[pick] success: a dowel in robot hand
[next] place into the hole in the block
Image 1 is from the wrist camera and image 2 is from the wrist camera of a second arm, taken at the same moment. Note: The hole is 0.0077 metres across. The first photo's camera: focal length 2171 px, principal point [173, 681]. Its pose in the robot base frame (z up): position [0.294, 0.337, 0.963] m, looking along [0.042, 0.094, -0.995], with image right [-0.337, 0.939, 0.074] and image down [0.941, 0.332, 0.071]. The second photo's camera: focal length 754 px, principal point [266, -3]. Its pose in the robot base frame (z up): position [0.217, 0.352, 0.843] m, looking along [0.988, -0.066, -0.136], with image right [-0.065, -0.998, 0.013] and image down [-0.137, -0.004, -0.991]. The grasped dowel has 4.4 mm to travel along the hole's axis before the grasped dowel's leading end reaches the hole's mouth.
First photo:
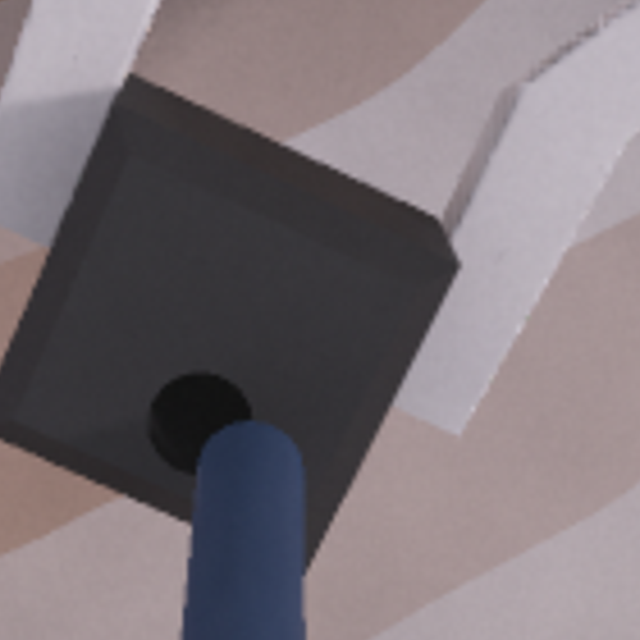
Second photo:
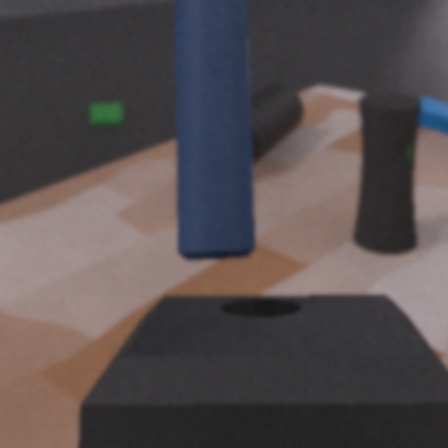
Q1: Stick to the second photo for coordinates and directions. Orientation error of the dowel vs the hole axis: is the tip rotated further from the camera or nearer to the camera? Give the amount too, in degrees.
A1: 6 degrees nearer
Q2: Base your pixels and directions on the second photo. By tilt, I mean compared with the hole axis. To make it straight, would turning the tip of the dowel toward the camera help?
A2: No
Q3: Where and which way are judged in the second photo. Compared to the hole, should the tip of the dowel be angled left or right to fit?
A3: Left.
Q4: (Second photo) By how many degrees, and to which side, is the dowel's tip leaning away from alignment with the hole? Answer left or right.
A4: 2 degrees, right
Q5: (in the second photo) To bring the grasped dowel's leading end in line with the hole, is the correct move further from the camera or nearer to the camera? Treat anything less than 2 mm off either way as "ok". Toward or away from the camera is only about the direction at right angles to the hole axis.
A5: ok
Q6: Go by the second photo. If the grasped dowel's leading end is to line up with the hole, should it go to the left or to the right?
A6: Right
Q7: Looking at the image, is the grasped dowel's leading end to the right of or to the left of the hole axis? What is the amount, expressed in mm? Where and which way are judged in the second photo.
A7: 4.1 mm left
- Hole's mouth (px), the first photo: [200, 424]
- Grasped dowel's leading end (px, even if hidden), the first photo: [250, 466]
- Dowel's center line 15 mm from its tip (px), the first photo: [246, 554]
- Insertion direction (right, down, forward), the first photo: [0.03, -0.36, 0.93]
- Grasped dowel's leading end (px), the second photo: [216, 258]
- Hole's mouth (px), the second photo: [260, 307]
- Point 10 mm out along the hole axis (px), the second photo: [260, 196]
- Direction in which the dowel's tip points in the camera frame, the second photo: [0.04, 0.96, -0.29]
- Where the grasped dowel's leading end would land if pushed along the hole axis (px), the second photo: [216, 307]
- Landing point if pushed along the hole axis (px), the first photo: [250, 450]
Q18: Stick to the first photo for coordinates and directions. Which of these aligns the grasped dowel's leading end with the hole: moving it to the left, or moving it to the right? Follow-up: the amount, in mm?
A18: 3.7 mm left
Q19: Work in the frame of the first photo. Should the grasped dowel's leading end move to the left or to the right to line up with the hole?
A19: Left
